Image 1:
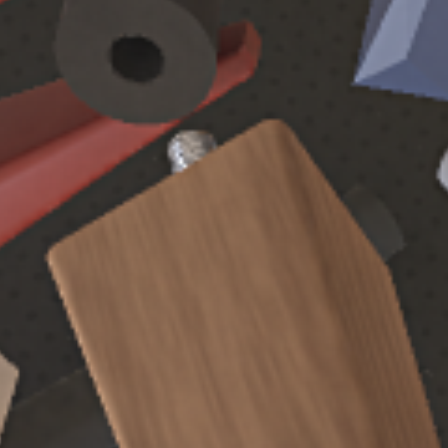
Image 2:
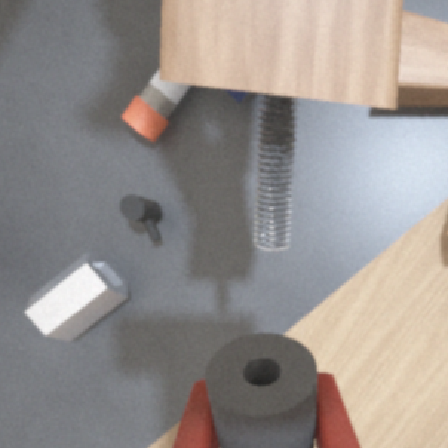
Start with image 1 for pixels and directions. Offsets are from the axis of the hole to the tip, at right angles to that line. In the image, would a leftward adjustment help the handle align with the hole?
Yes
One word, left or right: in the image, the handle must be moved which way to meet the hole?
left
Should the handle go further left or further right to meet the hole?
left
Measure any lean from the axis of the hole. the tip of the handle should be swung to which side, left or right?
right
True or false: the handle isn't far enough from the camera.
True
